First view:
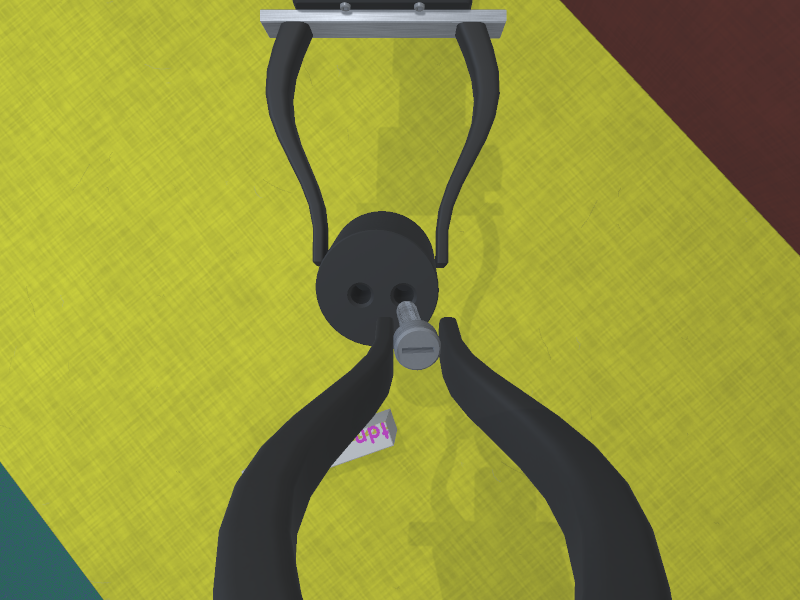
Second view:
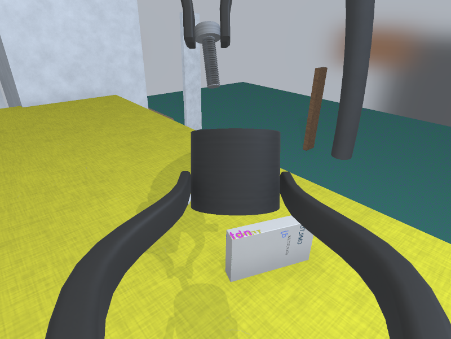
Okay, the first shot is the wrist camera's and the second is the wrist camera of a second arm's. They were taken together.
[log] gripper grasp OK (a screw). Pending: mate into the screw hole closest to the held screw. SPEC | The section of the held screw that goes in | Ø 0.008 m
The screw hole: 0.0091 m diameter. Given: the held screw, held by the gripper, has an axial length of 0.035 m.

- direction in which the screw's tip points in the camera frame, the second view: [0.11, 0.99, 0.05]
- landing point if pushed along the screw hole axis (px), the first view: (407, 288)
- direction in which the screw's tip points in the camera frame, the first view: [-0.09, -0.35, 0.93]
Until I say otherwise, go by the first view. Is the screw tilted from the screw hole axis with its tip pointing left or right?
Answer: left
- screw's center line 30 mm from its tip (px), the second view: (207, 35)
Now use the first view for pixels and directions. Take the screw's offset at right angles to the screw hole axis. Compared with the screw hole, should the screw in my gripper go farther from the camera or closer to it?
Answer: It should go farther from the camera.
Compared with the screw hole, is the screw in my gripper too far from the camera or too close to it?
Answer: It's too close to the camera.
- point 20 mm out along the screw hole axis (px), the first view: (402, 312)
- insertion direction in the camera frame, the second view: [0.00, 1.00, 0.05]
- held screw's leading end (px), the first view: (406, 310)
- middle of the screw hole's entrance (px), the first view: (403, 295)
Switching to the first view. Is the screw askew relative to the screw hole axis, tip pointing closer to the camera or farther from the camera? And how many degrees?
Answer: closer, 0.2°
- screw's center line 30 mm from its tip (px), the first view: (416, 343)
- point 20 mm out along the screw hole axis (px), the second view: (216, 99)
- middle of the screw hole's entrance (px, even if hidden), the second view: (216, 132)
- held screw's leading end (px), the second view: (213, 86)
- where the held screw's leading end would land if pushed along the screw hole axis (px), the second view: (213, 131)
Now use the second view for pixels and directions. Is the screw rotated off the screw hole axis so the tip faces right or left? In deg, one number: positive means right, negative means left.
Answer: 6.7
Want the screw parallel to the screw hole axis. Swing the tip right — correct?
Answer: no
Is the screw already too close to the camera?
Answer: Yes
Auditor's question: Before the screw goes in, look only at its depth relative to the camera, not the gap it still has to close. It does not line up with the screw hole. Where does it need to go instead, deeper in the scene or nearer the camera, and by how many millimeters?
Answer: Deeper in the scene, 4 mm
